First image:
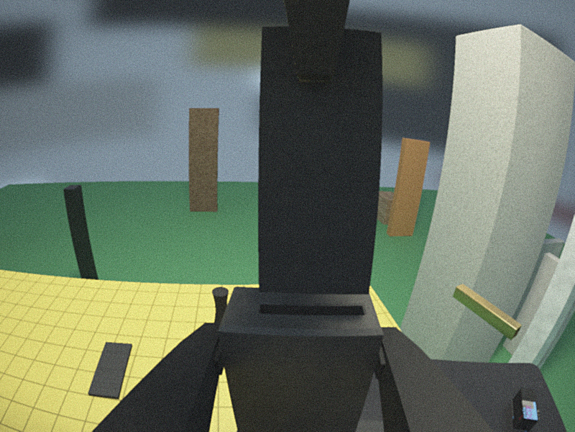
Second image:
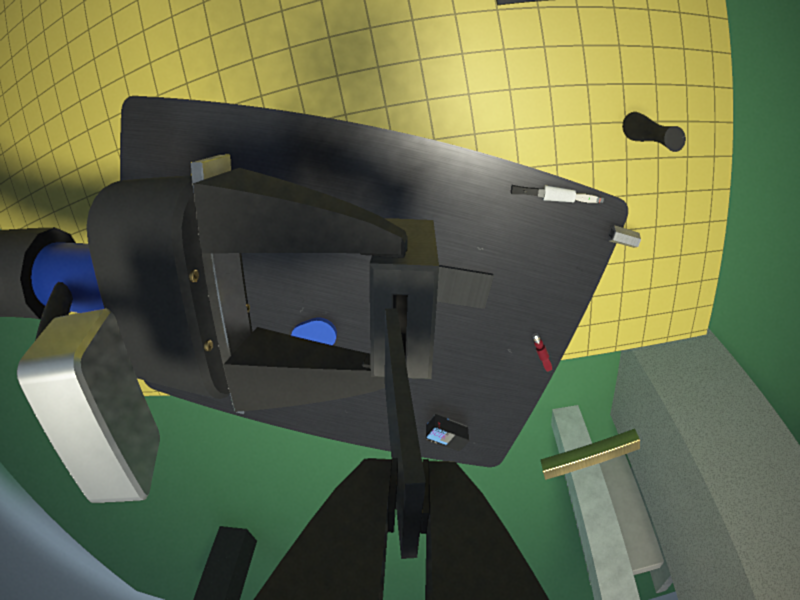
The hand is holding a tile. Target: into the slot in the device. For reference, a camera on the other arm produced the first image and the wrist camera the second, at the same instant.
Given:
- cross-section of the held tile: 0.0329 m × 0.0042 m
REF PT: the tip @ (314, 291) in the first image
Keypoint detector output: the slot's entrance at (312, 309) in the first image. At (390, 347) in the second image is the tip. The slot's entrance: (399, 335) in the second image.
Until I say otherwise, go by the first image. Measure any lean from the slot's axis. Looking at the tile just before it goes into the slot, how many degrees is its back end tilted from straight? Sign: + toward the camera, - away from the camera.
-7°

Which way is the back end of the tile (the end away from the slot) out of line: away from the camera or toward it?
Away from the camera

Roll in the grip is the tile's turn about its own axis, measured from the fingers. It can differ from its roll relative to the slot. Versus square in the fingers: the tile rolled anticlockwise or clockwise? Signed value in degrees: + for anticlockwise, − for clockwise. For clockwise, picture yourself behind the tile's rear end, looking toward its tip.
0

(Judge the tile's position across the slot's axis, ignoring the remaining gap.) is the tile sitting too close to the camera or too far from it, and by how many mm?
too close to the camera, 2.9 mm

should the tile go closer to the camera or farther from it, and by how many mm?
farther from the camera, 2.9 mm
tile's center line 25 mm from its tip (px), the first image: (318, 209)
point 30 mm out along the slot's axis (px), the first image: (316, 222)
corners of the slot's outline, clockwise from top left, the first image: (260, 302), (362, 304), (365, 313), (258, 312)
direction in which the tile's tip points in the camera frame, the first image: [-0.02, 0.98, 0.21]
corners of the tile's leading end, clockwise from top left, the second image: (384, 308), (396, 308), (395, 382), (384, 383)
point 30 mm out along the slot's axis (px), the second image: (395, 382)
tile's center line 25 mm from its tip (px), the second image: (395, 390)
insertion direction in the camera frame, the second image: [0.04, -0.44, 0.90]
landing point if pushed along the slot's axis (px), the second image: (391, 335)
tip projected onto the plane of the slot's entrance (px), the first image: (312, 314)

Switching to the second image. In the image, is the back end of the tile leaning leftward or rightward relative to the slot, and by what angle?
Rightward, 7°

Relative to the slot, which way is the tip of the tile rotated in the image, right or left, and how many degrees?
Left, 7 degrees
